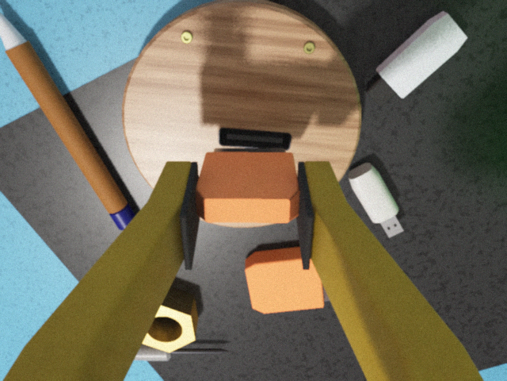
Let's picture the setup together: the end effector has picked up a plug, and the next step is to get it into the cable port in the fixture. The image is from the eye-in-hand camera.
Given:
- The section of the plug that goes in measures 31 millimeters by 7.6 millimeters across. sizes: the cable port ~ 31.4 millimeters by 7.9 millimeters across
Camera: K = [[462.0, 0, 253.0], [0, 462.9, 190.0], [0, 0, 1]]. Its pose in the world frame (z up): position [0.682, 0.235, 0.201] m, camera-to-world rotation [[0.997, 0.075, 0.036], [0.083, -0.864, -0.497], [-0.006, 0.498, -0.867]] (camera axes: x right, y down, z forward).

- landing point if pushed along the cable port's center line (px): (250, 147)

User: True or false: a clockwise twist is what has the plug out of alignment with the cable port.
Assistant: False
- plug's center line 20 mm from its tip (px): (248, 175)

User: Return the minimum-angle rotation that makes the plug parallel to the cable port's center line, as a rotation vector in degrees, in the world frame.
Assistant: [3, 1, 0]
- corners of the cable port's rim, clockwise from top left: (219, 128), (291, 133), (288, 150), (219, 144)
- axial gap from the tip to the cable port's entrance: 8 mm
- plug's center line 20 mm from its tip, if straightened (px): (249, 178)
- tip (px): (249, 156)

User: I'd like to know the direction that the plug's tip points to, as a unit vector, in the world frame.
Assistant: [0.01, -0.06, -1.00]

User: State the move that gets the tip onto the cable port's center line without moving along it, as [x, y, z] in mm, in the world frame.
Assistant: [1.7, 4.3, 0.0]

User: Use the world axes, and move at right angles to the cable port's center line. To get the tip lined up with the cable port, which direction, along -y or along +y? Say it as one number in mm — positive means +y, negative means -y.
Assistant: 4

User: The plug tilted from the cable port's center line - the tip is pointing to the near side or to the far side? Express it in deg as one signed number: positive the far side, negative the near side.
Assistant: 3.5

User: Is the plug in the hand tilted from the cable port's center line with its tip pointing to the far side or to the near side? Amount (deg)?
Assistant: 3.5° to the far side

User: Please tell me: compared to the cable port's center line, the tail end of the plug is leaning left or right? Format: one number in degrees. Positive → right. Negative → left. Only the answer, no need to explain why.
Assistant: -0.4
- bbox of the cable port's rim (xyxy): [219, 128, 291, 150]
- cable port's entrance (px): (254, 139)

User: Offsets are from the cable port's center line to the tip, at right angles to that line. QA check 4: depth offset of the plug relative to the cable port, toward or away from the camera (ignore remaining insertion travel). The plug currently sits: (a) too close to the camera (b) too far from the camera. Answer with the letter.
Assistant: b
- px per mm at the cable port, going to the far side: 2.1

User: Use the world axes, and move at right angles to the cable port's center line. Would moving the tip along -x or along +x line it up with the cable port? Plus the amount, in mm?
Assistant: 2 mm +x
